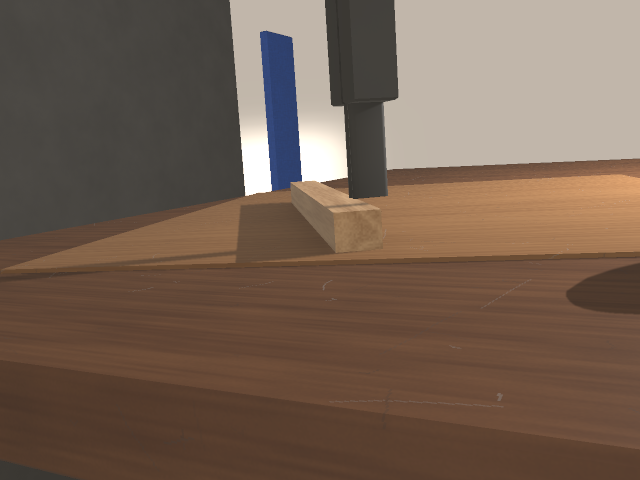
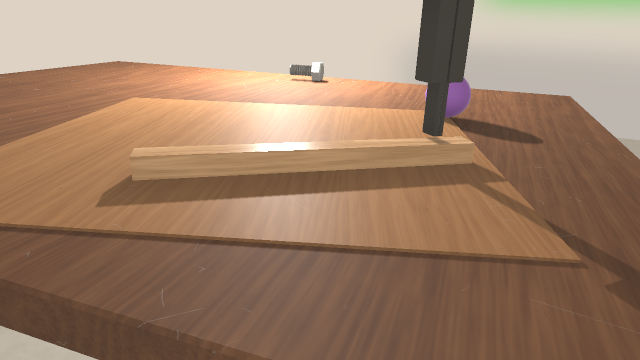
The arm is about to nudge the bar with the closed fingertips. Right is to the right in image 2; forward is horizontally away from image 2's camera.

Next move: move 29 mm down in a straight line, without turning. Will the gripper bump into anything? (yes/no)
yes
